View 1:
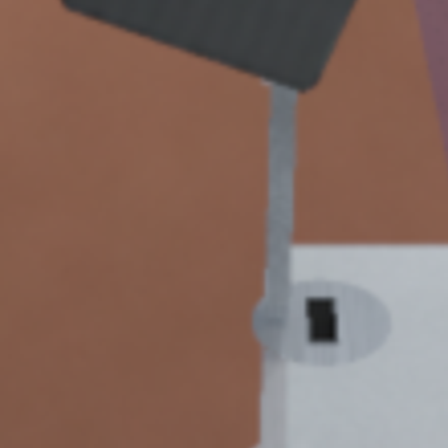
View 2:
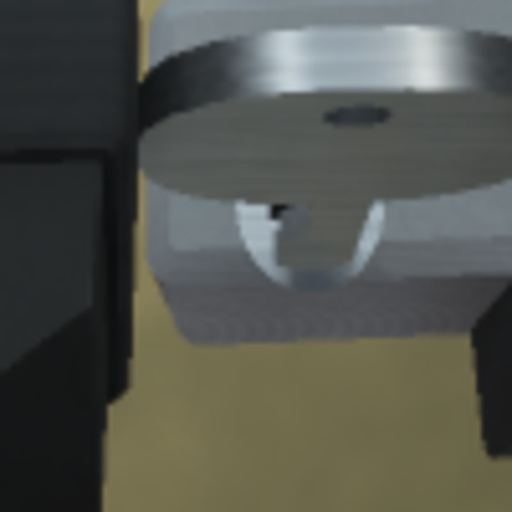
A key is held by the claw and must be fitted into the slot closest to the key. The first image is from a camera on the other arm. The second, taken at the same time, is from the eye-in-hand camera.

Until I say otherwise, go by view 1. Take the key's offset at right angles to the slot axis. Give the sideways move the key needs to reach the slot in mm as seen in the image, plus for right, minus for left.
+4 mm

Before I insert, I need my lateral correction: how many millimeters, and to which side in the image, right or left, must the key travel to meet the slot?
4 mm, right

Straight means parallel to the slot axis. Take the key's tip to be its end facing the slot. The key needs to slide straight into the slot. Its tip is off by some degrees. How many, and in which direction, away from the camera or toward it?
4 degrees, away from the camera.
